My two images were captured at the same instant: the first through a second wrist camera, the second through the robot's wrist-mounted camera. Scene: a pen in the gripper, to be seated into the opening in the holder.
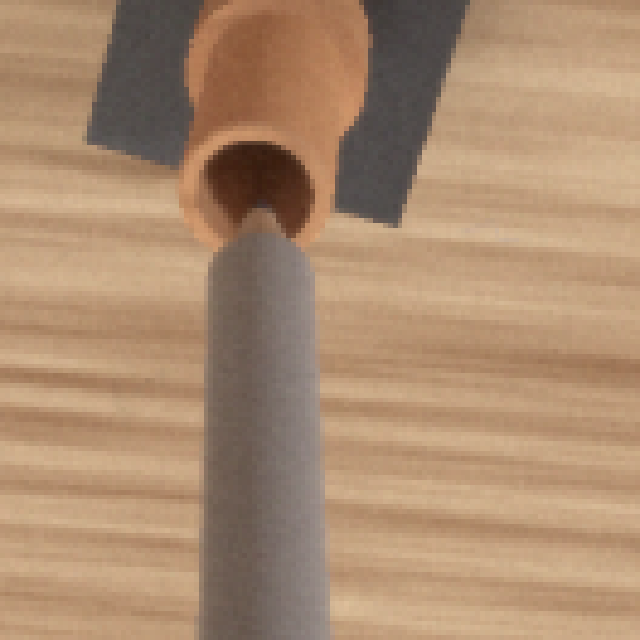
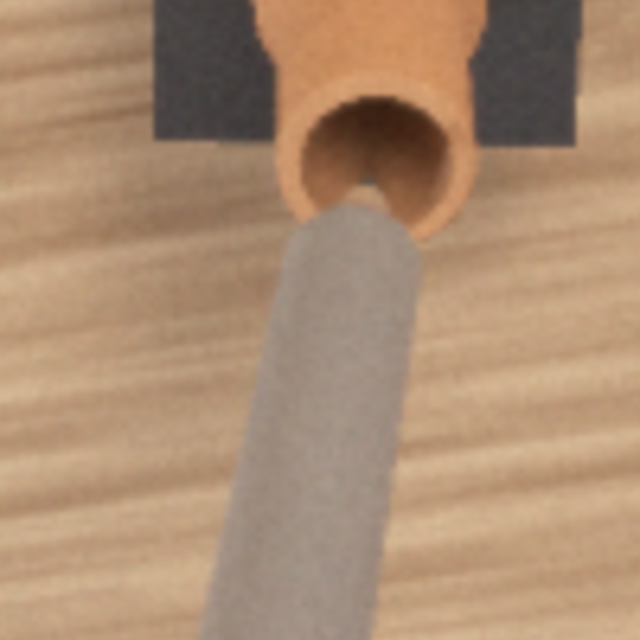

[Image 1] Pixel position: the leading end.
(260, 204)

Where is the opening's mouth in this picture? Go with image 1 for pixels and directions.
(254, 195)

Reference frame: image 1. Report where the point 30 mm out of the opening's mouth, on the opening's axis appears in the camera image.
(226, 351)

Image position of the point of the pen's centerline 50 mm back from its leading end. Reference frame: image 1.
(263, 531)

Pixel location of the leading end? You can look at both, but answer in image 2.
(368, 182)

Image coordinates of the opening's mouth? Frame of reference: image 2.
(376, 165)

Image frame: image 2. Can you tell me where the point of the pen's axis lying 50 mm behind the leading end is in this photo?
(299, 557)

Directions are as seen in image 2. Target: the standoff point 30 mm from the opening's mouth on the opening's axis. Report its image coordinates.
(384, 383)

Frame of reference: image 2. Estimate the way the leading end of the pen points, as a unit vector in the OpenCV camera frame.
[0.09, -0.44, 0.89]

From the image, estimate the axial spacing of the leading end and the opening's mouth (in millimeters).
2.2 mm

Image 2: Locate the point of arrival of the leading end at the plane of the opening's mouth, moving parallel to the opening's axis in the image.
(367, 168)

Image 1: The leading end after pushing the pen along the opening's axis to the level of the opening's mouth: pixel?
(262, 194)

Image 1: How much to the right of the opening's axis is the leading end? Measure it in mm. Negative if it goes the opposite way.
0.6

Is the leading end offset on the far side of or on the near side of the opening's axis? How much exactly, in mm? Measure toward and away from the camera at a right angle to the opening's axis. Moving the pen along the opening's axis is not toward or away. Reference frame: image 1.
near side, 0.2 mm

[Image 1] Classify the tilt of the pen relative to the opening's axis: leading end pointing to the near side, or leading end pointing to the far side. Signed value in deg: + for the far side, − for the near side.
-2.5
